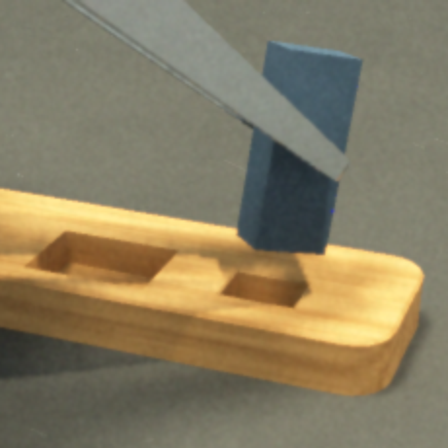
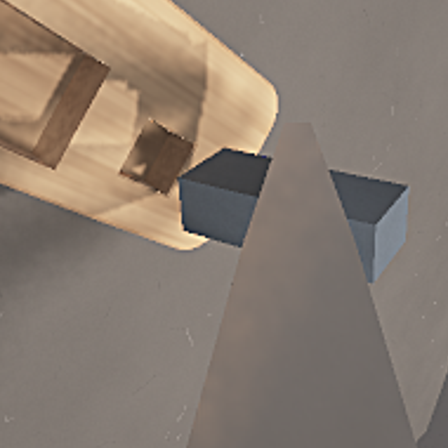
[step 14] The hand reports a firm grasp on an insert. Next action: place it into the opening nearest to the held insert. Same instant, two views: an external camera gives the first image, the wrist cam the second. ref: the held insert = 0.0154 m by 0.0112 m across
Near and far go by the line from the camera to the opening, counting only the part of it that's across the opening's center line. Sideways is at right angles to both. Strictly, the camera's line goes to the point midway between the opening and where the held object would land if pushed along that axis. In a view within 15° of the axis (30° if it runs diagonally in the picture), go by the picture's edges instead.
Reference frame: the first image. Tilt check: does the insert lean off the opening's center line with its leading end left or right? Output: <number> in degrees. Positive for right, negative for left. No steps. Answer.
-8

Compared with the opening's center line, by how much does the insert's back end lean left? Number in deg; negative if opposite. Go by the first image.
-8

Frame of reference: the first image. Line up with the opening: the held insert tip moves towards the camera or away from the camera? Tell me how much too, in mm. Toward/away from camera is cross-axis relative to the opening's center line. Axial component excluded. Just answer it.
1.5 mm away

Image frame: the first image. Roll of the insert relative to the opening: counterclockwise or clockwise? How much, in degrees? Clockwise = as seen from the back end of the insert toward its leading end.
39° counterclockwise

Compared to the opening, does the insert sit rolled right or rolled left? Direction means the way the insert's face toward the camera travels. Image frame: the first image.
right

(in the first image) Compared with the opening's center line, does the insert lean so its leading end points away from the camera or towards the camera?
towards

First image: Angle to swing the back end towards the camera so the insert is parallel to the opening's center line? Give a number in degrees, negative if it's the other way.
12
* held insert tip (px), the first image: (280,245)
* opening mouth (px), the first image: (264,288)
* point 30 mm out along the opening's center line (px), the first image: (269,150)
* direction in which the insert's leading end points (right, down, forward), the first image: [-0.17, 0.91, 0.39]
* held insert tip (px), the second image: (203,188)
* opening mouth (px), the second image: (159,159)
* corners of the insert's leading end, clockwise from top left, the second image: (177,177), (224,147), (227,197), (182,230)
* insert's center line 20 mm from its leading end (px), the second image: (295,210)
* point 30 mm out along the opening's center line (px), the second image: (272,224)
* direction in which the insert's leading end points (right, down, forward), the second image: [-0.87, -0.16, 0.46]
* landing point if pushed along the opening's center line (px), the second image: (167,166)
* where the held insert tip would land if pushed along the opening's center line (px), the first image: (278,291)
